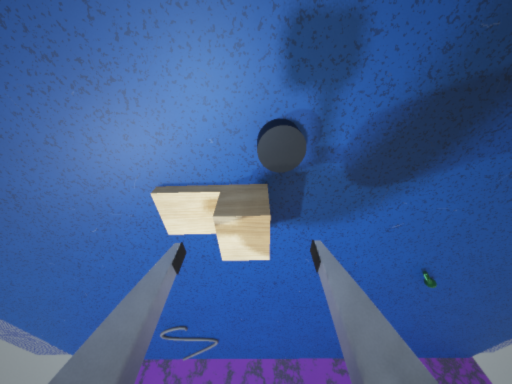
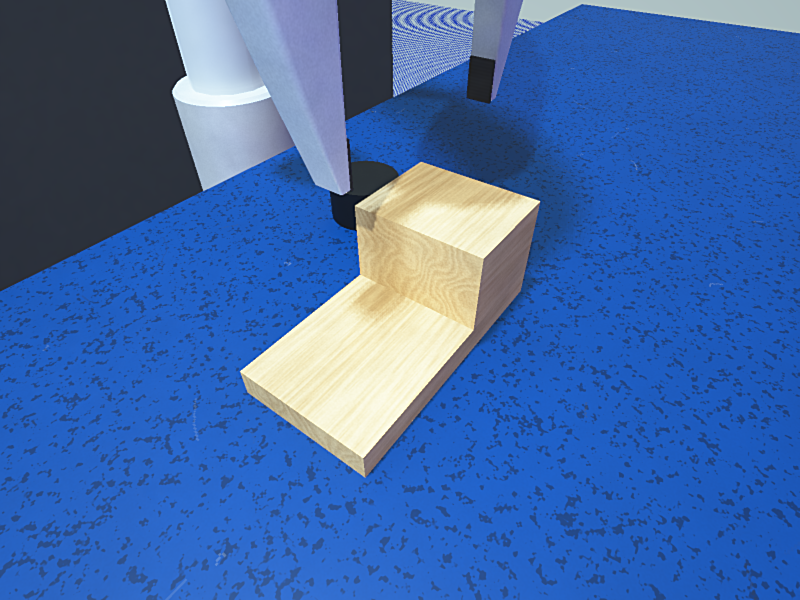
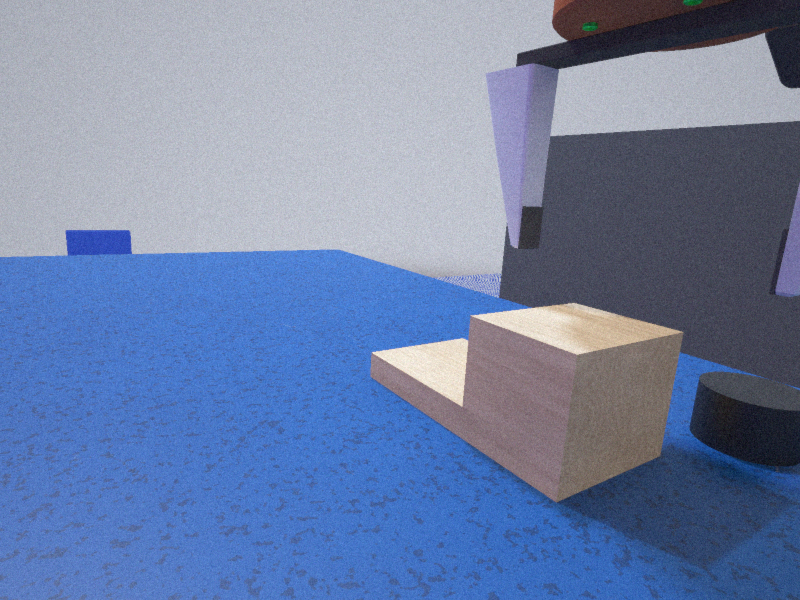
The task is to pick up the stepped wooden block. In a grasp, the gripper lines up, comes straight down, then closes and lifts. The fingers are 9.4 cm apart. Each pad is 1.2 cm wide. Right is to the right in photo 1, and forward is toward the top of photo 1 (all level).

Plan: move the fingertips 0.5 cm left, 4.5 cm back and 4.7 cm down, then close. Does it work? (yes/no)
yes
